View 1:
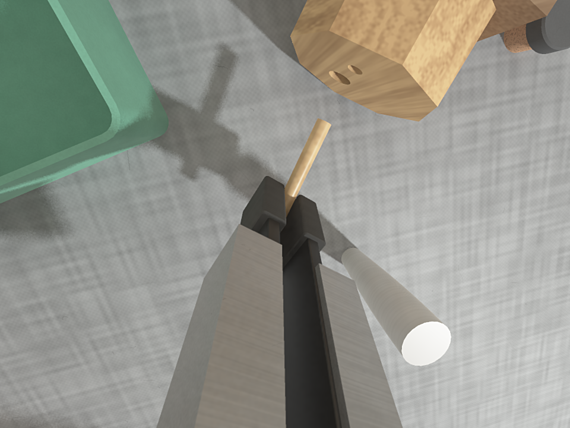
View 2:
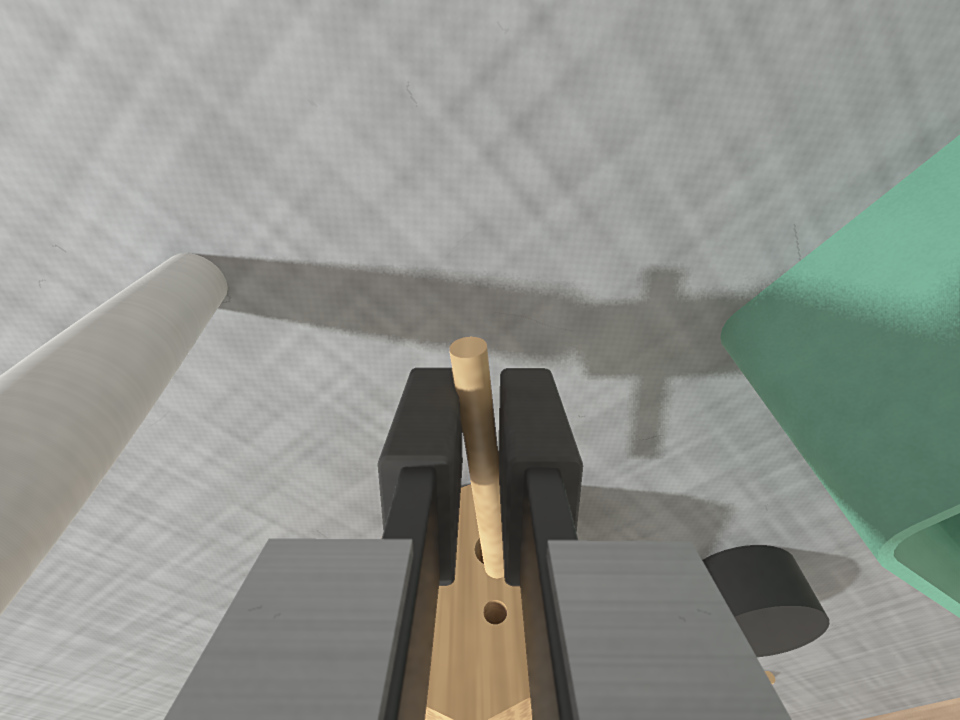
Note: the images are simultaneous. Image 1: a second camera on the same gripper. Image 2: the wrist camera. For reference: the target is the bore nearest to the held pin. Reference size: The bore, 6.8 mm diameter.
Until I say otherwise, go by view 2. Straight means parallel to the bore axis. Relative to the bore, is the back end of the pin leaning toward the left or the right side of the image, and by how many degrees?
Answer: Toward the left side, 3 degrees
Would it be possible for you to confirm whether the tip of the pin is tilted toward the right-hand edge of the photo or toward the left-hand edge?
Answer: It is tilted toward the right-hand edge.
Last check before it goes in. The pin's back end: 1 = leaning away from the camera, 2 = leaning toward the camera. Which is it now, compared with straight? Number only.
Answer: 1
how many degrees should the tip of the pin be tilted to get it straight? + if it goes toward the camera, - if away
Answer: -2°
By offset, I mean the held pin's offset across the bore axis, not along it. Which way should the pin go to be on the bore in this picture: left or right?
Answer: left
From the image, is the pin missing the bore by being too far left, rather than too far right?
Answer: No
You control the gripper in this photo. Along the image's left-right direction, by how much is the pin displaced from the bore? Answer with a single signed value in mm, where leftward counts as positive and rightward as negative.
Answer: -1.2 mm
